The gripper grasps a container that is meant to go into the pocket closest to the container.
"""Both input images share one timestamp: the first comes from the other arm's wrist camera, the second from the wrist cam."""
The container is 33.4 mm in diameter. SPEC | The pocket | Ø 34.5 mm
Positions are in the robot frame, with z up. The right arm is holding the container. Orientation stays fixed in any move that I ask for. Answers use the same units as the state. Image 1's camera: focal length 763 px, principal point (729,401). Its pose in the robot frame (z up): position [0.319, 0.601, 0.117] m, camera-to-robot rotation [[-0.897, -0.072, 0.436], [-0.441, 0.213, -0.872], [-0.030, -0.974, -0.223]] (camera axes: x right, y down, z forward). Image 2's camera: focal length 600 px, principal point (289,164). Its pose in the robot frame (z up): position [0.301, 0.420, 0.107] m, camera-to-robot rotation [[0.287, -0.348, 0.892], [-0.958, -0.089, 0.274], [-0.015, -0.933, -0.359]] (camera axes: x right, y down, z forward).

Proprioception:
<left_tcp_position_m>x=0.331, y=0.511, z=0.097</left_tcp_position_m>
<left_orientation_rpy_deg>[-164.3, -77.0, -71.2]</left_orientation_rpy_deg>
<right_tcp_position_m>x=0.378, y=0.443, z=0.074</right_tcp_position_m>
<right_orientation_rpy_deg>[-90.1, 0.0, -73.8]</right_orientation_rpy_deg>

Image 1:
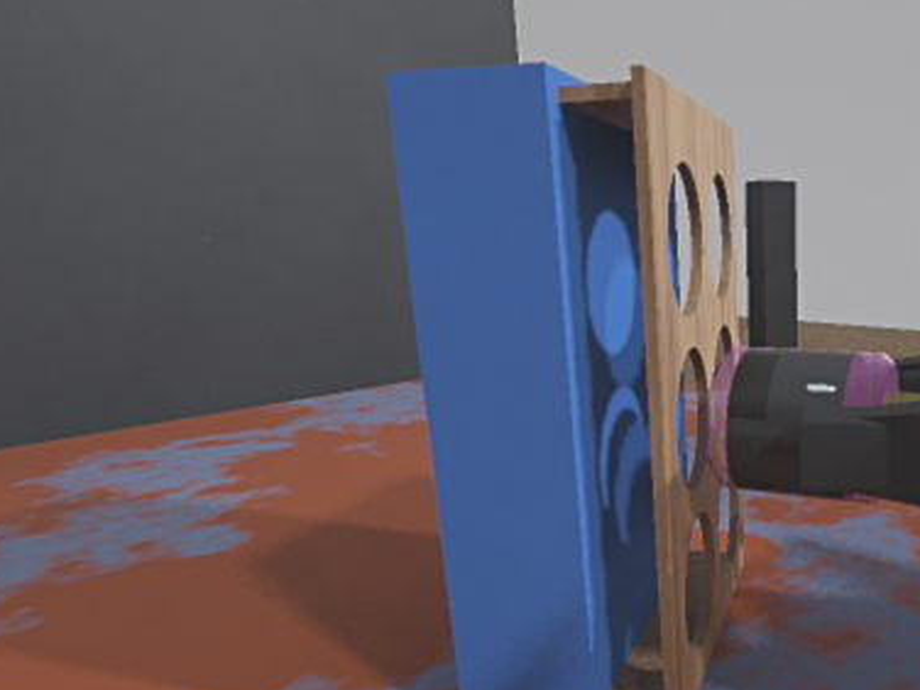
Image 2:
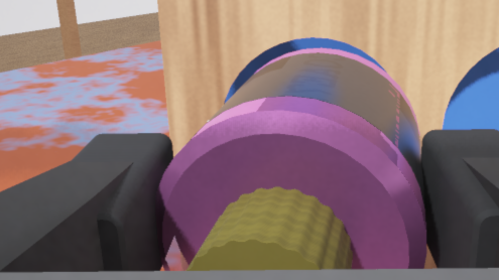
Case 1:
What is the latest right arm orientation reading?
[-90.1, 0.0, -73.8]
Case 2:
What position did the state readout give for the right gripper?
x=0.378, y=0.443, z=0.074
